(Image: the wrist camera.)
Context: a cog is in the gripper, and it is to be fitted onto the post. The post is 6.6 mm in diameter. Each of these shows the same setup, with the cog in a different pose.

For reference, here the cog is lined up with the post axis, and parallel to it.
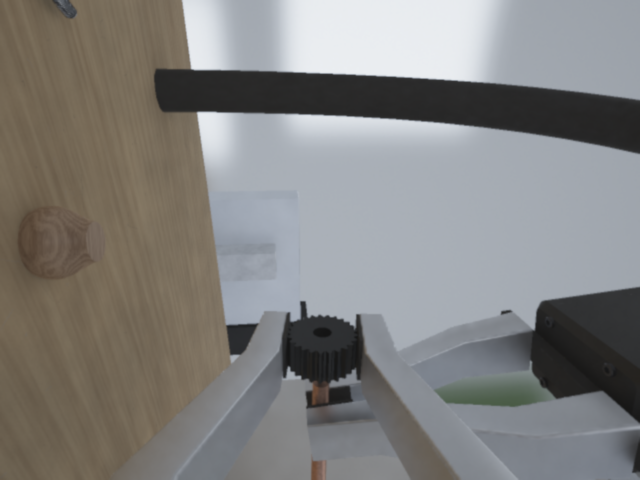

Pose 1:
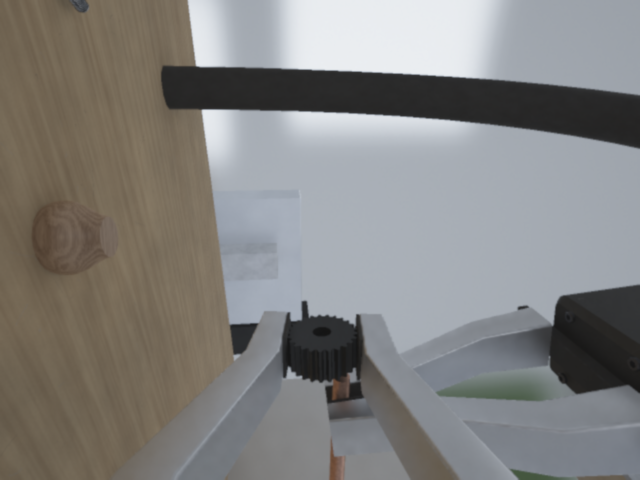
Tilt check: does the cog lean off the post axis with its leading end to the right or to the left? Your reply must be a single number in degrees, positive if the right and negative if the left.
3
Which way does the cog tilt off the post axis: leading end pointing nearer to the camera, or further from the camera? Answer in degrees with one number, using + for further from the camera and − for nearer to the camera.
-1
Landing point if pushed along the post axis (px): [322, 375]

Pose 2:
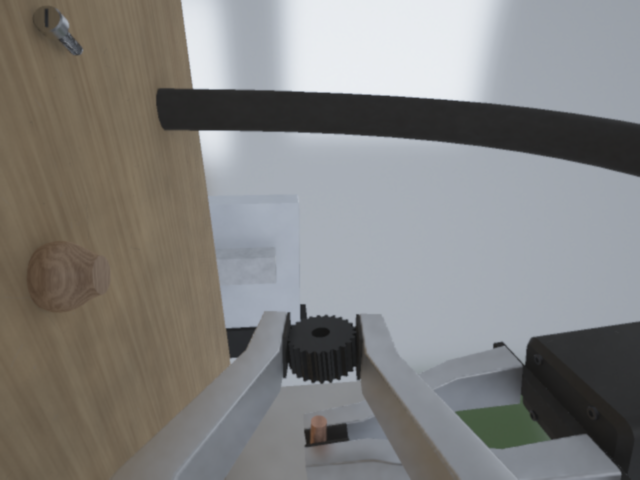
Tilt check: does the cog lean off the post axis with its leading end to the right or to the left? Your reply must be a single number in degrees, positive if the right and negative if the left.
6
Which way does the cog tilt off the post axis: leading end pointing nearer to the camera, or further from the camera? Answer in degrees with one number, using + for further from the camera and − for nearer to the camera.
0
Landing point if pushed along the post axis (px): [321, 421]

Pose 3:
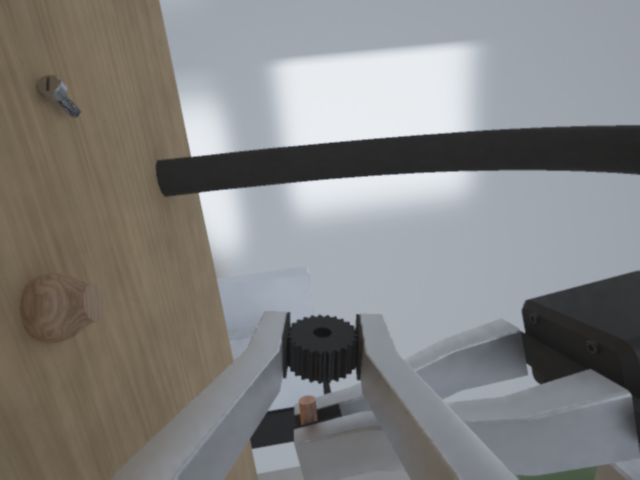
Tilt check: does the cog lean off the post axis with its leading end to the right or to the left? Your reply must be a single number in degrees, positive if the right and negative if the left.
-6
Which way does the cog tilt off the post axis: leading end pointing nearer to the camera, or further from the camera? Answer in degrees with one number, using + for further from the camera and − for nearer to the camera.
12
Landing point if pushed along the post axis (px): [325, 396]
